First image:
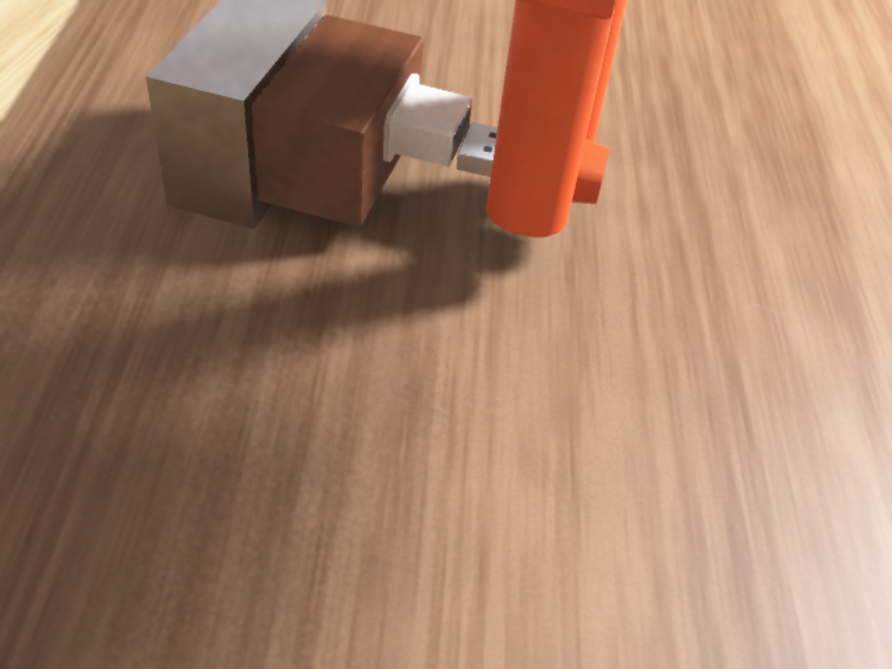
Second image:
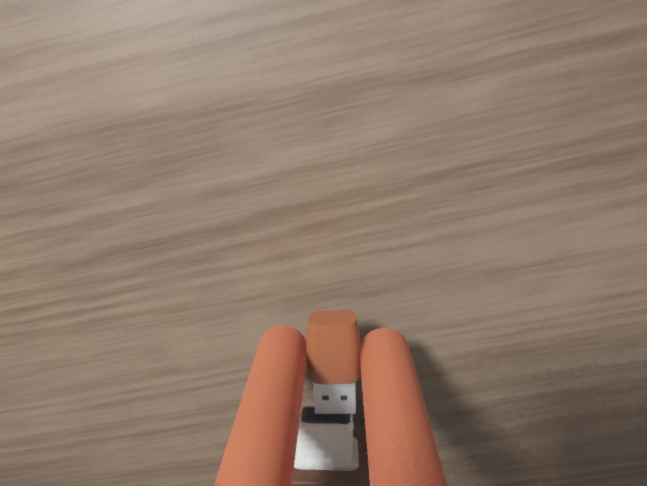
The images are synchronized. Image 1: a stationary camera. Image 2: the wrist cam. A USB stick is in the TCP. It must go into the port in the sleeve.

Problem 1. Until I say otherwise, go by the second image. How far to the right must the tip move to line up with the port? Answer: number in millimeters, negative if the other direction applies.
-2.7
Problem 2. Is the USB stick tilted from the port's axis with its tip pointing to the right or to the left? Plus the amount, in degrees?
Right, 3°
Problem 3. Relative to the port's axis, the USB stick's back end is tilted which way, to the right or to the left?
Left
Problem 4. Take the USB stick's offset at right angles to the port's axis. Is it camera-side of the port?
No.
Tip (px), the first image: (463, 145)
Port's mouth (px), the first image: (461, 132)
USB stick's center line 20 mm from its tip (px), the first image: (555, 165)
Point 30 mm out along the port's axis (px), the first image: (598, 165)
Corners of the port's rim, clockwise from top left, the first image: (470, 106), (468, 126), (452, 158), (454, 138)
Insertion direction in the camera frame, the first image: [-0.95, -0.26, 0.14]
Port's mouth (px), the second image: (326, 415)
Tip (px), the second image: (335, 408)
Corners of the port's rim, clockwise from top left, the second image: (305, 408), (347, 409), (347, 422), (303, 420)
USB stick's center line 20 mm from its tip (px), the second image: (333, 350)
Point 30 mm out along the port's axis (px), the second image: (327, 324)
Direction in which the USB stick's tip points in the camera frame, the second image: [0.04, 0.95, 0.32]
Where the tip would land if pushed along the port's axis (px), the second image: (335, 412)
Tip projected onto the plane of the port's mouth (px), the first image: (457, 143)
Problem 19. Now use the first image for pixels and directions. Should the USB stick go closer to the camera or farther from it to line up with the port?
Farther
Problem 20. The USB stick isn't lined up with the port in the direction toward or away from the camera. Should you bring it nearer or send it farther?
Farther
